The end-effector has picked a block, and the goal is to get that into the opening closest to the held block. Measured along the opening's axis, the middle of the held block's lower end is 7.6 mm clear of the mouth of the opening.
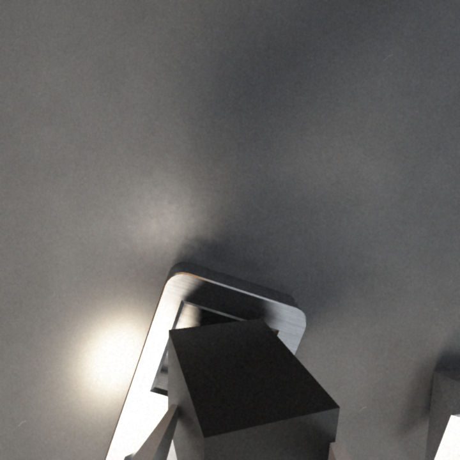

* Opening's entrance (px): (214, 361)
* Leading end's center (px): (215, 366)
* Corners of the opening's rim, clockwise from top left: (184, 304), (274, 332), (242, 413), (154, 389)
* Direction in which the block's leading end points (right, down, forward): [-0.32, -0.23, 0.92]
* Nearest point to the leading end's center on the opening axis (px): (214, 369)
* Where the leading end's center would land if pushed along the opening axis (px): (214, 358)
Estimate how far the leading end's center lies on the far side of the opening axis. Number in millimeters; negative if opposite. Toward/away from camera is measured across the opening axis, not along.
-1
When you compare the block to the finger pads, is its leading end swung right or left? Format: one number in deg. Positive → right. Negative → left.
-23.6
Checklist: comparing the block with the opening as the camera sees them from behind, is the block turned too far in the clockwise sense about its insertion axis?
No
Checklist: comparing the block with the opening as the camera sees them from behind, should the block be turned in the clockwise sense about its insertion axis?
Yes
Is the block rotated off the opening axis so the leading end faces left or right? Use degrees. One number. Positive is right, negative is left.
-15.1
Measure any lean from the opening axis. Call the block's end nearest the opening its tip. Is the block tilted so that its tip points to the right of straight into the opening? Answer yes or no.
no
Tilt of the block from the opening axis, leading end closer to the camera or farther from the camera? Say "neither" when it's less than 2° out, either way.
Closer
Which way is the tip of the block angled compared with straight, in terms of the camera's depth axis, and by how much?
Toward the camera, 4.6°
